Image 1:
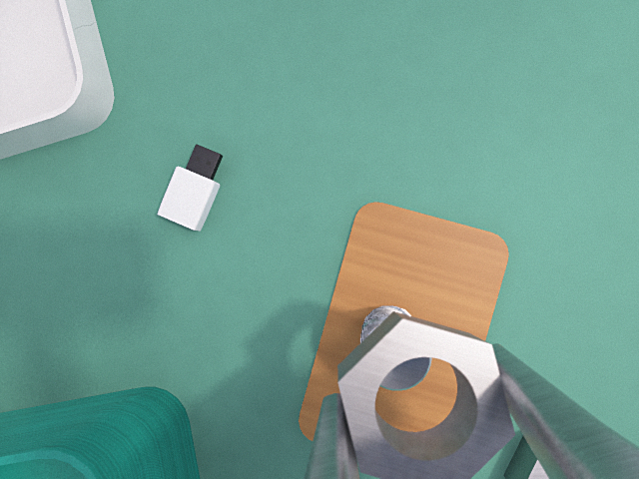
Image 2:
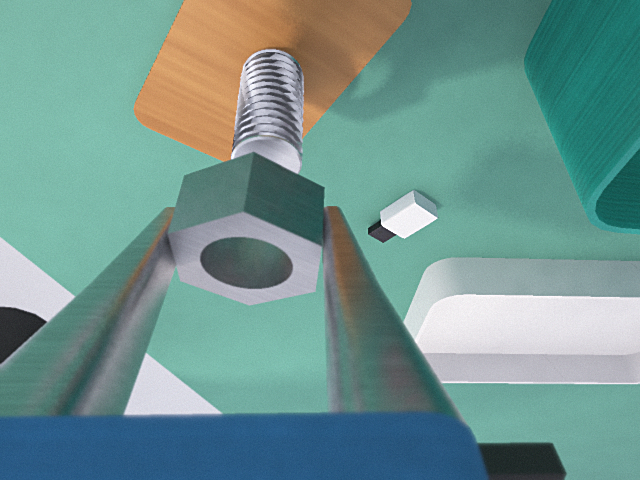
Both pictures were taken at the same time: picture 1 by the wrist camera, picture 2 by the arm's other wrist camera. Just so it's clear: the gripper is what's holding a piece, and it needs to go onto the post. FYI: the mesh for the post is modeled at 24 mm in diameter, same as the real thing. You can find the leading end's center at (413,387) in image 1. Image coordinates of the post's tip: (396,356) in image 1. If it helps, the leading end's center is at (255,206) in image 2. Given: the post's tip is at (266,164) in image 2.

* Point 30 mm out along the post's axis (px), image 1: (404,378)
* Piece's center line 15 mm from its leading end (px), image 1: (422,402)
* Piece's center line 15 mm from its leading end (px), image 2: (249,248)
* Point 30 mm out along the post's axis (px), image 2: (261,237)
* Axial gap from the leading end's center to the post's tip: 22.4 mm
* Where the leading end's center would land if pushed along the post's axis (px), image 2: (260,153)
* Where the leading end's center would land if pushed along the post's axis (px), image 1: (406,369)

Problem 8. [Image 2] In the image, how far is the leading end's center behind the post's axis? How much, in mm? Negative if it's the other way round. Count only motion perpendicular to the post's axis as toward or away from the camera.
-4.7

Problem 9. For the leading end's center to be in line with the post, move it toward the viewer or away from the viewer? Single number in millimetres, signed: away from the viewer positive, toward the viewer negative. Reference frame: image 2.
4.7

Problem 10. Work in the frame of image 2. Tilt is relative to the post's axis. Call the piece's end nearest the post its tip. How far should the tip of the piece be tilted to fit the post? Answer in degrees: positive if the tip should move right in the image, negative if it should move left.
-3°

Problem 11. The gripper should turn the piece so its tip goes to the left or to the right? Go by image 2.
So the tip goes to the left.

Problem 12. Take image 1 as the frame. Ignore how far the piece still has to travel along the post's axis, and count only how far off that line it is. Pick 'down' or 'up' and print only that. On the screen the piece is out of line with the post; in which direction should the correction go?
up
